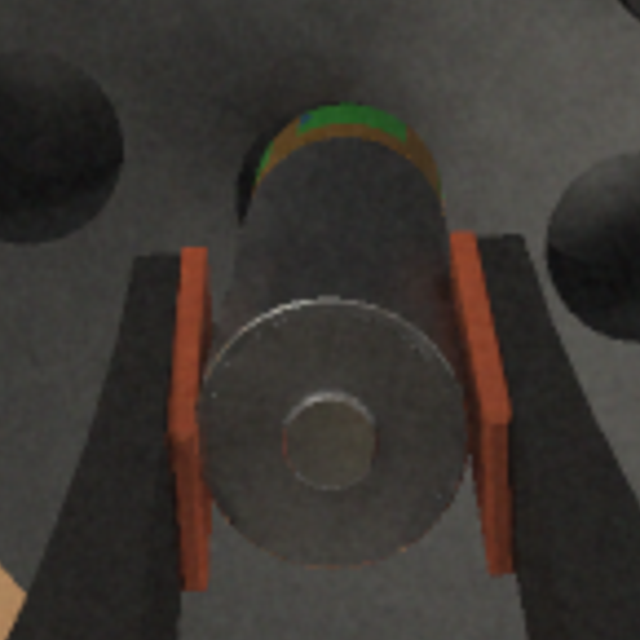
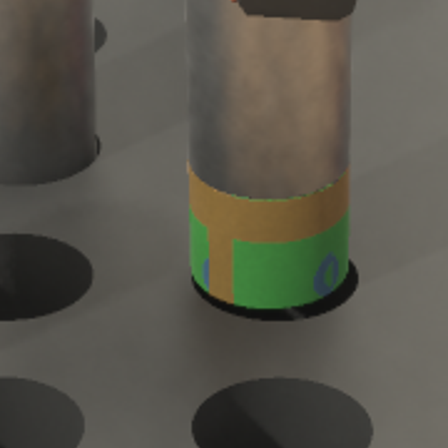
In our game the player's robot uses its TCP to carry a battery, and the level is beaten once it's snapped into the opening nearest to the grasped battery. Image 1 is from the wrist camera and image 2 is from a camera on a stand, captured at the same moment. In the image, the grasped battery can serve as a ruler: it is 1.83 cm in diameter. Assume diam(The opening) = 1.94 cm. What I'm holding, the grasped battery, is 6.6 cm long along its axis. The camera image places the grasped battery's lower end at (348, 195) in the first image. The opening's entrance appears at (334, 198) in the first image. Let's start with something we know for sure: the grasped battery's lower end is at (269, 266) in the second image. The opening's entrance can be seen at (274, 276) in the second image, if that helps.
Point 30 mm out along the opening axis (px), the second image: (280, 44)

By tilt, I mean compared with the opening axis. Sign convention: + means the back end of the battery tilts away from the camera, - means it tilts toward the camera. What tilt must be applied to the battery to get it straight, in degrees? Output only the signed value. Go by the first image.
+2

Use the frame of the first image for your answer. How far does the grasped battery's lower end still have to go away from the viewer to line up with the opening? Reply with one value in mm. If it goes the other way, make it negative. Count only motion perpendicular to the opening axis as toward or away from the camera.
+0.3
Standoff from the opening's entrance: 0.5 mm

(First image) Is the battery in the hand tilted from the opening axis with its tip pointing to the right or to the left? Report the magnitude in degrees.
Right, 2°

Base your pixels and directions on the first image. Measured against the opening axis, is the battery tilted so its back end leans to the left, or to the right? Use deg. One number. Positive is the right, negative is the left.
-2
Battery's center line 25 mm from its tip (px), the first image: (343, 267)
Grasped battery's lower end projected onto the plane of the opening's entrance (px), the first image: (348, 194)
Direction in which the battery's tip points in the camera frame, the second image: [0.05, 0.81, 0.58]
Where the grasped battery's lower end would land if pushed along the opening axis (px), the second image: (269, 270)
